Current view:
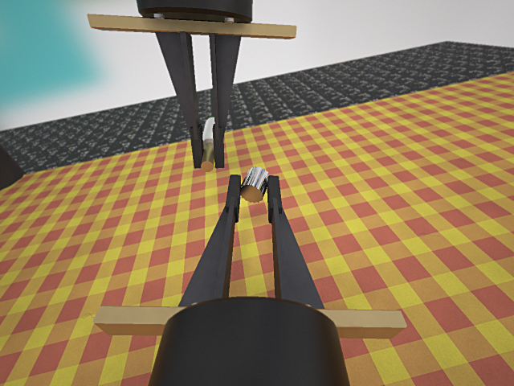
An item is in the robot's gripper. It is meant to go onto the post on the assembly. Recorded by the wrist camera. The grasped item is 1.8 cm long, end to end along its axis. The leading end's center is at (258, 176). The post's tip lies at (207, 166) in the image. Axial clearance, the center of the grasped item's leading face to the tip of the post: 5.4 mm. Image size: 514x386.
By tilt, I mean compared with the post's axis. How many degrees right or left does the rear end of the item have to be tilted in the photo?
23.4° right.
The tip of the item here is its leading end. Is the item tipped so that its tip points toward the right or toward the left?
Its tip points toward the right.
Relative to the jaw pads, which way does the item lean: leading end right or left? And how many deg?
right, 16.7°
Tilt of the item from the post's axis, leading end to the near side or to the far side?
near side
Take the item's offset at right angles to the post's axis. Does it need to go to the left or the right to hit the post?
left
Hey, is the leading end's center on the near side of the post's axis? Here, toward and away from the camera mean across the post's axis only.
no
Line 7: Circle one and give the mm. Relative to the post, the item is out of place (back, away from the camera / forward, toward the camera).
Back, away from the camera, 6.2 mm
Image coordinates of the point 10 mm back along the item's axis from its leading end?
(254, 186)
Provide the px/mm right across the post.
1.5
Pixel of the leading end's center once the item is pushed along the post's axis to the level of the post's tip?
(257, 172)
